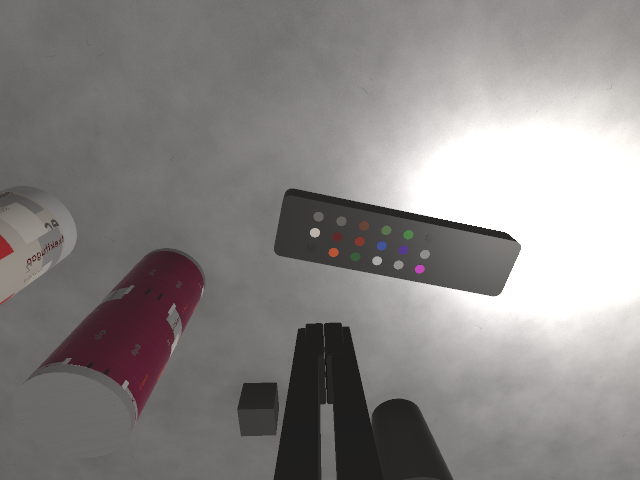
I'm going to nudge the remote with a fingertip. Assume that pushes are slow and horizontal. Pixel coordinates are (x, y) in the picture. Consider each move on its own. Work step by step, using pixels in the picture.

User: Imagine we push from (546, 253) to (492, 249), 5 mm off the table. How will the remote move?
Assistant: Center of mass: (395, 243)
The line of the push goes through the center of mass.
That leaves almost no lever to turn it.
Answer: It slides along with almost no turn.

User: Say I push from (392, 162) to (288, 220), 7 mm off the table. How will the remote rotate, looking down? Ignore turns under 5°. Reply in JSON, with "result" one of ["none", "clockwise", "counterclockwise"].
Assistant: Center of mass: (395, 243)
Looking along the push, its line passes 54 mm right of the center of mass.
Pushing on the right turns it counterclockwise.
Answer: {"result": "counterclockwise"}

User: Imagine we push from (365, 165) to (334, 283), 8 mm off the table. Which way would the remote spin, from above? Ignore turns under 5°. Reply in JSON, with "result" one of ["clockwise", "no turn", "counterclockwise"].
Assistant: Center of mass: (395, 243)
Looking along the push, its line passes 35 mm right of the center of mass.
Pushing on the right turns it counterclockwise.
Answer: {"result": "counterclockwise"}

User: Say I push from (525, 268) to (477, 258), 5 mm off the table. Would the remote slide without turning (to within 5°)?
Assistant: Center of mass: (395, 243)
The line of the push goes through the center of mass.
That leaves almost no lever to turn it.
Answer: Yes.
